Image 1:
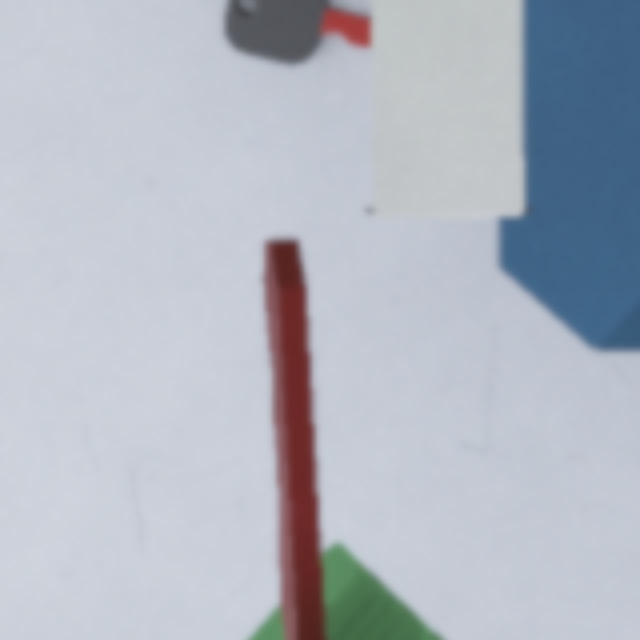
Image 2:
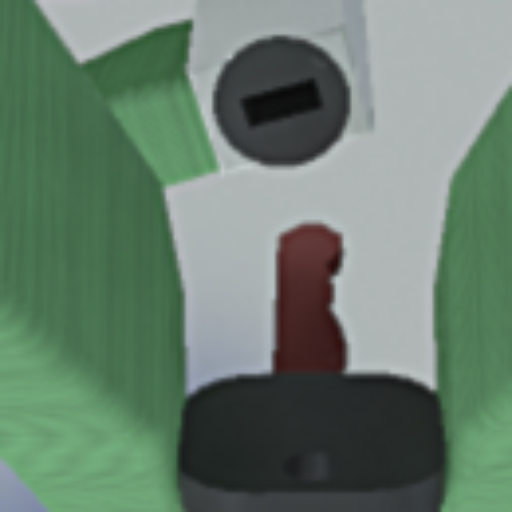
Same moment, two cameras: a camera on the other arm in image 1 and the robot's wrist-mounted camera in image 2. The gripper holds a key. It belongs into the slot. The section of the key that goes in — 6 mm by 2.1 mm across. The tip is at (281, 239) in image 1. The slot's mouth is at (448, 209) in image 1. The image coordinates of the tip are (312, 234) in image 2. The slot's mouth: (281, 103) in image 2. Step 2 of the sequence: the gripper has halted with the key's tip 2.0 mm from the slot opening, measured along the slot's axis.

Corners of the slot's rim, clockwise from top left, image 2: (239, 98), (315, 77), (324, 107), (249, 128)
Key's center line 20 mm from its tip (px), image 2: (312, 326)
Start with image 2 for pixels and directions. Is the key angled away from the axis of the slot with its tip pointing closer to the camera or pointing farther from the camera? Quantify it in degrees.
3.0 degrees farther
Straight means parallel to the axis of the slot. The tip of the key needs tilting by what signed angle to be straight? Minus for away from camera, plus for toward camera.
+3.0°
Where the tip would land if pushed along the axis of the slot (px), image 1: (281, 211)
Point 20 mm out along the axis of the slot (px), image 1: (451, 498)
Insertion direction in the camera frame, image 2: [0.01, -0.53, 0.85]
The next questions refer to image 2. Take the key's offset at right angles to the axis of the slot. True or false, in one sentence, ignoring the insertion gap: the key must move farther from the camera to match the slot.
False, it must not move farther from the camera.
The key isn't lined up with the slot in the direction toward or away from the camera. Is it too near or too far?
Too far
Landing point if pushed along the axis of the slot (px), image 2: (311, 224)
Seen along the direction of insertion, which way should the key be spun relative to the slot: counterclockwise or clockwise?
It should be spun counterclockwise.
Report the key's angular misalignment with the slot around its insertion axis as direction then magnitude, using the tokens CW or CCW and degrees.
CW 15.1
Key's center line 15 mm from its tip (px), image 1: (293, 455)
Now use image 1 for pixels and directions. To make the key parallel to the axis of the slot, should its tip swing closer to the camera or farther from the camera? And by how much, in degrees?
0.4 degrees farther
